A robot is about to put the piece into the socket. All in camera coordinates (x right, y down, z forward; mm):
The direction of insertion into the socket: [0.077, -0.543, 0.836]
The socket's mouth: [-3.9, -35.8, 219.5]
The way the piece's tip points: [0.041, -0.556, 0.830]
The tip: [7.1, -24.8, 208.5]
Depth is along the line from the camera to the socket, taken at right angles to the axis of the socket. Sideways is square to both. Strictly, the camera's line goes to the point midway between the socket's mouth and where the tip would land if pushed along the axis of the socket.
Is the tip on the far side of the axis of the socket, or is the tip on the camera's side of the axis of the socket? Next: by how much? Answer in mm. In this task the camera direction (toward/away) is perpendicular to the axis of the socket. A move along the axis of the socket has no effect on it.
Far side, 1.4 mm
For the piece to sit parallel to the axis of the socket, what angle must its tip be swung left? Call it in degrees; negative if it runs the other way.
-2
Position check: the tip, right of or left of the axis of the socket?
Right
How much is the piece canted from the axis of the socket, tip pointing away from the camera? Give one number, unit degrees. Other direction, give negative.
-1
